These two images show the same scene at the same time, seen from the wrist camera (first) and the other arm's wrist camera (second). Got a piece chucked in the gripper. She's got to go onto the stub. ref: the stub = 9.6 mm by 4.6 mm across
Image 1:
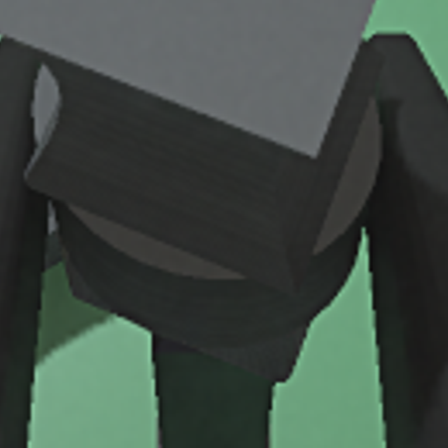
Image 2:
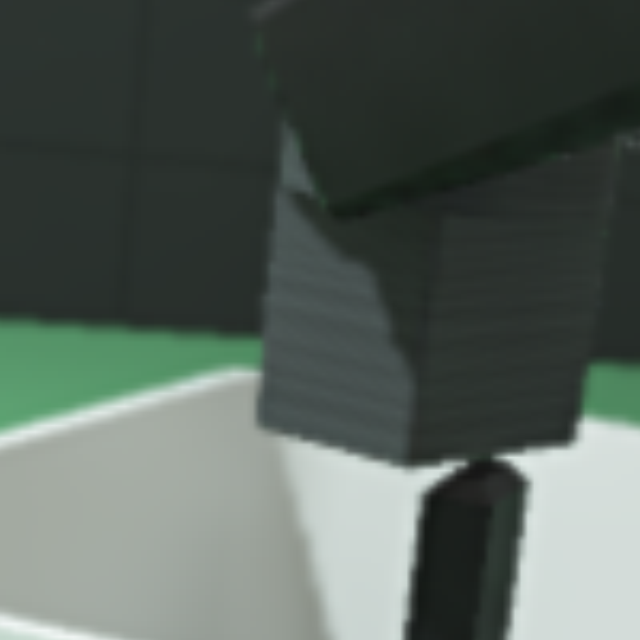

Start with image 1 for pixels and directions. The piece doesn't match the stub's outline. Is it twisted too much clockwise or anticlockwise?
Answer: clockwise
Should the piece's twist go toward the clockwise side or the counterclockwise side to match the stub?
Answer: counterclockwise
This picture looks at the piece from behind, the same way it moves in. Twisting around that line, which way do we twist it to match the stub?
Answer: Counterclockwise.
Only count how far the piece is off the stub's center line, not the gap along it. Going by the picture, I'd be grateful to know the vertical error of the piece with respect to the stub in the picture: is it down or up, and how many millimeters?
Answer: Up, 4 mm
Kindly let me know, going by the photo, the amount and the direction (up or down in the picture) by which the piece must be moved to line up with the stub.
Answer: Down, 4 mm
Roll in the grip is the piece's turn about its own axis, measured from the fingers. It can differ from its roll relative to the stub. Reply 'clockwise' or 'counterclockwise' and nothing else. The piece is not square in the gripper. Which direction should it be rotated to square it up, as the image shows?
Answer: counterclockwise
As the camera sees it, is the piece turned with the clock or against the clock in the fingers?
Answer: with
